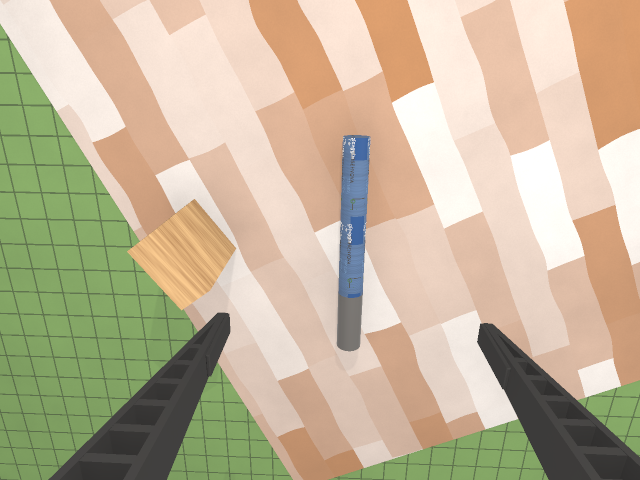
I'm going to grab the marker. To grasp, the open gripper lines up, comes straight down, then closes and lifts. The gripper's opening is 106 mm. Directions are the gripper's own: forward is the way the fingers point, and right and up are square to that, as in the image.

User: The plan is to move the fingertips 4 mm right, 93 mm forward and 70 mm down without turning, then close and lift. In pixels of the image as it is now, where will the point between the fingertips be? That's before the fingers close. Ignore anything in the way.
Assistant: (349, 344)

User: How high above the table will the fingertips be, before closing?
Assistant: 8 mm

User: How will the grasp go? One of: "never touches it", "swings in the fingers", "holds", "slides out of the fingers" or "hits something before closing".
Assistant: holds

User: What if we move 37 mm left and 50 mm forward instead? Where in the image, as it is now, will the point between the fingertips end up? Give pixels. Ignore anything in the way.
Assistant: (281, 275)

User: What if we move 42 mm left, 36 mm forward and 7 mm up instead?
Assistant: (268, 274)

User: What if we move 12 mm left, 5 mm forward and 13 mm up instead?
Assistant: (325, 293)

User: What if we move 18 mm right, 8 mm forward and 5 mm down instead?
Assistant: (391, 330)

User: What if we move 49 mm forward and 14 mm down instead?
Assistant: (349, 302)

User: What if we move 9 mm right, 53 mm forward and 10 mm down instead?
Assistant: (366, 292)

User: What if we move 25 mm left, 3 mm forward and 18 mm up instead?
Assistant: (296, 283)

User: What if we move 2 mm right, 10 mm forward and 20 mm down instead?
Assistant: (354, 353)
